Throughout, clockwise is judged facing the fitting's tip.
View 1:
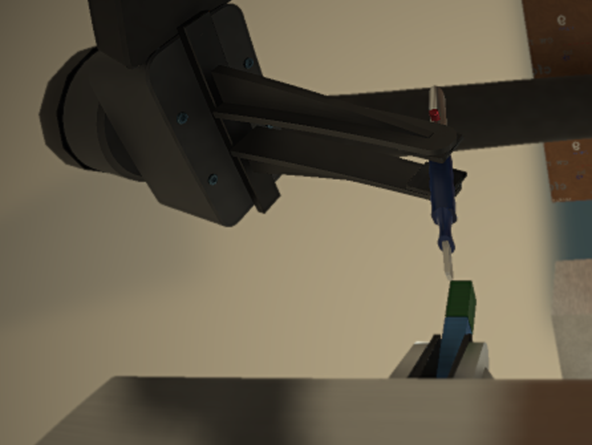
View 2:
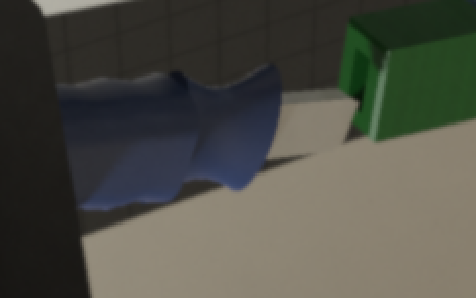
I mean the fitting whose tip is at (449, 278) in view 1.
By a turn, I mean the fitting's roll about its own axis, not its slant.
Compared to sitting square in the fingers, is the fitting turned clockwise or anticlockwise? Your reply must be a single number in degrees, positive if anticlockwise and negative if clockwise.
5
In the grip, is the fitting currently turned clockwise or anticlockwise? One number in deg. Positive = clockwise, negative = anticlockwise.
-5
